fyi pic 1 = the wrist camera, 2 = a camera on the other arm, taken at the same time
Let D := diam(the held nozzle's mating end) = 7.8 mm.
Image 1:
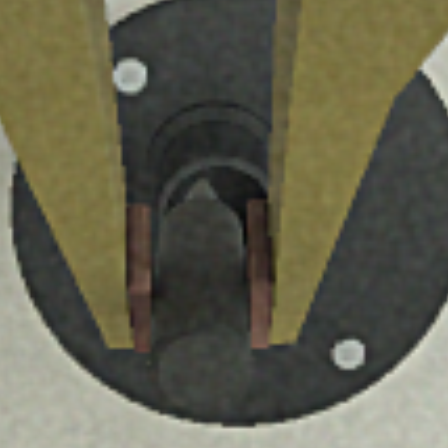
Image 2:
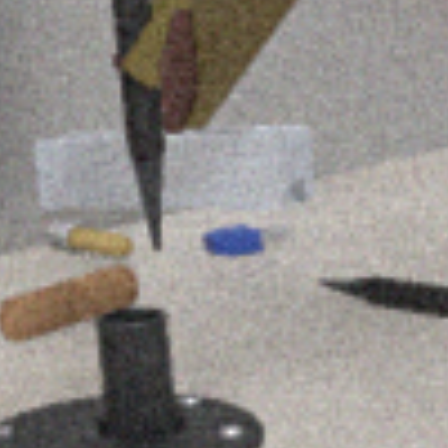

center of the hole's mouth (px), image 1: (219, 218)
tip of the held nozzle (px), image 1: (201, 185)
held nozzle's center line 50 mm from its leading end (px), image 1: (200, 313)
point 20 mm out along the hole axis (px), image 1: (223, 261)
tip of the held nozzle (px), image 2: (157, 250)
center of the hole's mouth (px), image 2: (130, 315)
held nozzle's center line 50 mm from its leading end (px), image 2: (135, 46)
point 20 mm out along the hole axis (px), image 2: (122, 233)
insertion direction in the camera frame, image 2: [0.11, 0.99, 0.06]
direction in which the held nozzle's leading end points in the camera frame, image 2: [0.11, 0.99, 0.05]
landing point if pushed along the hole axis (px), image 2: (163, 308)
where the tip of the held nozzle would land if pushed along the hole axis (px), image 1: (200, 158)

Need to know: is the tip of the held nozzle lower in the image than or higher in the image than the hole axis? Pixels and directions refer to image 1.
higher

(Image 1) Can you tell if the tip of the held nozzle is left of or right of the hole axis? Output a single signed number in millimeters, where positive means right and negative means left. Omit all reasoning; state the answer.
-3

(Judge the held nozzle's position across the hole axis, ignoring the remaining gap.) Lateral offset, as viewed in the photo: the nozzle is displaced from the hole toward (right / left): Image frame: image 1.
Left

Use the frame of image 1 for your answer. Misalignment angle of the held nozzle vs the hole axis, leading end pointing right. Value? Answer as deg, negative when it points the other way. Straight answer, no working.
1
